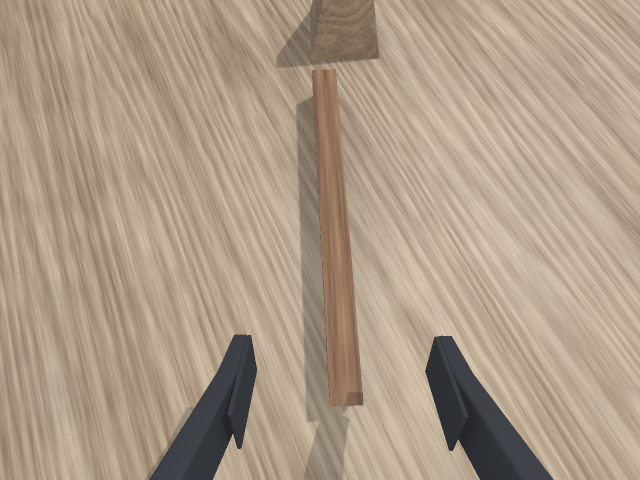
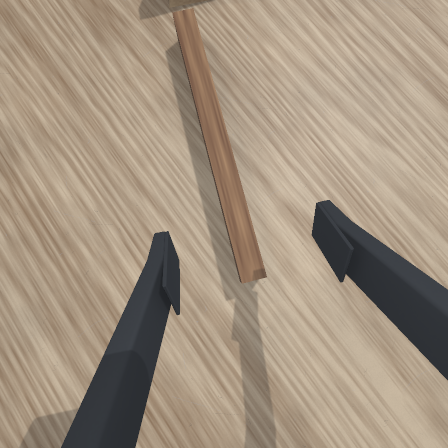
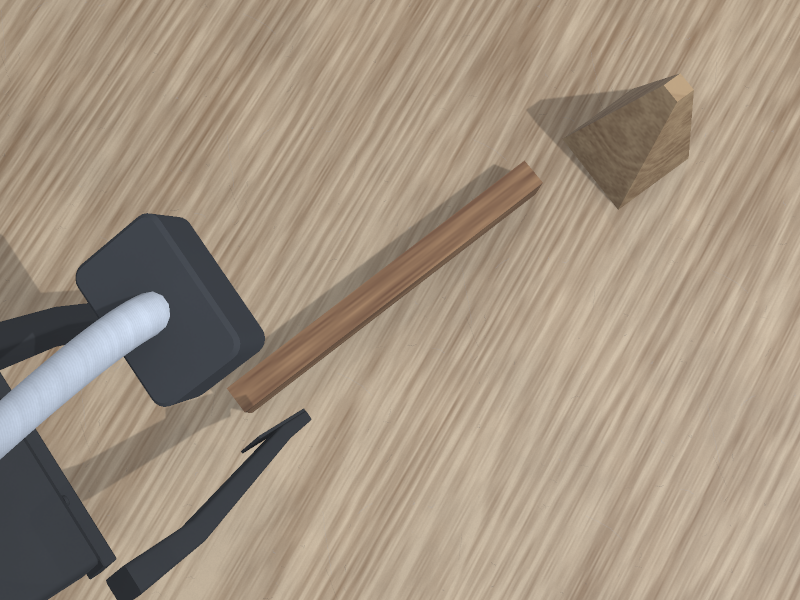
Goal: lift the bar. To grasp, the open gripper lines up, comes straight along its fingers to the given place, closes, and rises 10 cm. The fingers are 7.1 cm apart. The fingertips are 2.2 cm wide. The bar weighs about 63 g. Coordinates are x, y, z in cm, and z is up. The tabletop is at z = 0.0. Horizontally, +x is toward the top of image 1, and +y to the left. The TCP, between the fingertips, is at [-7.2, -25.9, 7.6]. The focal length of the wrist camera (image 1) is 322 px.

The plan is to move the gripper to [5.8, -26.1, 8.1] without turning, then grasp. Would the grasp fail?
Yes.
